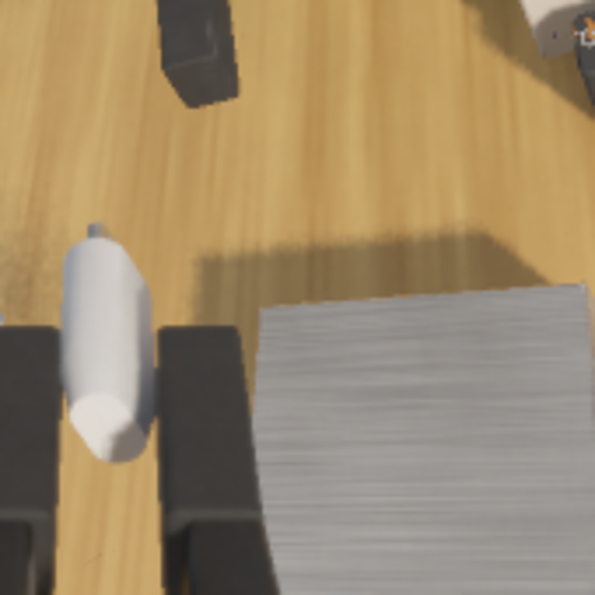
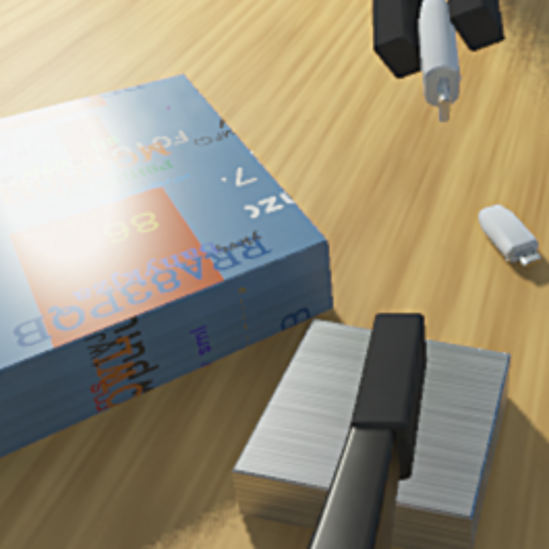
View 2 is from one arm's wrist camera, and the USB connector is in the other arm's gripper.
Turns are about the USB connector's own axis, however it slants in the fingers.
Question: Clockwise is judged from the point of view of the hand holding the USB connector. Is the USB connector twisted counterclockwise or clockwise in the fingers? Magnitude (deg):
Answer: Counterclockwise, 28 degrees
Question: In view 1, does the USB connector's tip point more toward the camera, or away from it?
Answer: Away
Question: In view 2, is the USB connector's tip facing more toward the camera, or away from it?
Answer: Toward
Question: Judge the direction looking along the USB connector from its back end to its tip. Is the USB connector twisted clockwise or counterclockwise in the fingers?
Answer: Counterclockwise
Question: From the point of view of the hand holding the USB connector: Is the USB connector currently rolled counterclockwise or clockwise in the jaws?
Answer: Counterclockwise
